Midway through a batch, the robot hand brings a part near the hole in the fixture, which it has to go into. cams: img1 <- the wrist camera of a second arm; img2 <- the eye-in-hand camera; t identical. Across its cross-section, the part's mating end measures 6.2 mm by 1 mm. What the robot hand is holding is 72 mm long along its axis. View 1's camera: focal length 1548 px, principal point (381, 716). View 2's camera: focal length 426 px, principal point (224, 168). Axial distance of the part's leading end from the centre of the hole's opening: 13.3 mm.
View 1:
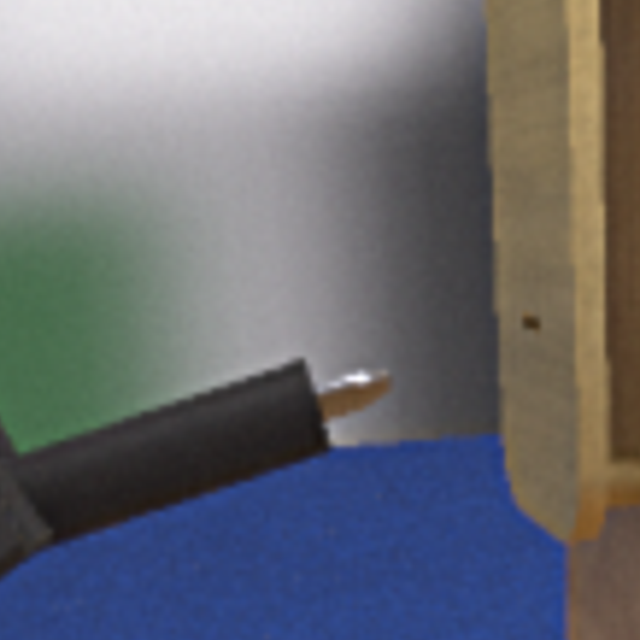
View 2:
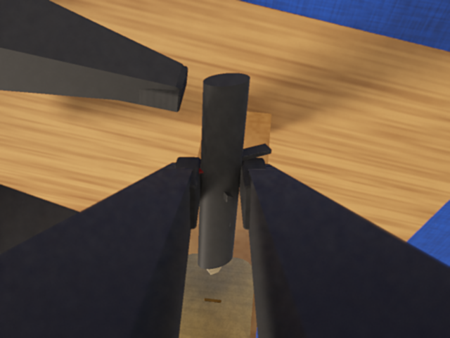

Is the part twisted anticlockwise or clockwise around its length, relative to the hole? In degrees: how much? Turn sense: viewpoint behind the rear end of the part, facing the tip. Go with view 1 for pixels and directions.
Anticlockwise, 34 degrees

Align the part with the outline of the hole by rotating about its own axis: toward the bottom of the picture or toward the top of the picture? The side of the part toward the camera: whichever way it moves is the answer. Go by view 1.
Down

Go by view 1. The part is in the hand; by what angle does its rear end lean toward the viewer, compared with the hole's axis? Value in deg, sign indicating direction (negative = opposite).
-2

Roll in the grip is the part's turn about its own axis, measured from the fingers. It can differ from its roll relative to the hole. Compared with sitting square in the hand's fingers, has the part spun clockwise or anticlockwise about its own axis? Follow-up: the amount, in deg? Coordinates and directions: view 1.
Anticlockwise, 28 degrees

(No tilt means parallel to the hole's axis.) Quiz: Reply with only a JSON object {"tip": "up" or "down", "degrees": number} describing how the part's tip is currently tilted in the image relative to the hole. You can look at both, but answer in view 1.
{"tip": "up", "degrees": 14}
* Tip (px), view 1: (389, 382)
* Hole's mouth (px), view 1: (531, 322)
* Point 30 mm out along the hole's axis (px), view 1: (199, 349)
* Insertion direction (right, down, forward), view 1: [0.99, -0.11, 0.11]
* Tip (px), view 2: (214, 272)
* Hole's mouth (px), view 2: (212, 300)
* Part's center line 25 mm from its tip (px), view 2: (218, 219)
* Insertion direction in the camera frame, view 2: [-0.02, 0.65, 0.76]
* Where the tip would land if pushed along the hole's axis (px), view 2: (214, 289)
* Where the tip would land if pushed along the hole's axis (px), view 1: (532, 370)

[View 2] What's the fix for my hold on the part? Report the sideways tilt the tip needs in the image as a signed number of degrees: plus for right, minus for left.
3°

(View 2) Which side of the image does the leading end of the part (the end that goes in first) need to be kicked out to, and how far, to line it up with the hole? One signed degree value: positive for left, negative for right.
-3°

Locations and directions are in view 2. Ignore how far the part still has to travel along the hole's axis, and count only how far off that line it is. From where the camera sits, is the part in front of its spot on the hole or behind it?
behind

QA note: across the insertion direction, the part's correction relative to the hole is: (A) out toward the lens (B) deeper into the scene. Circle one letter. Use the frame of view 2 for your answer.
A
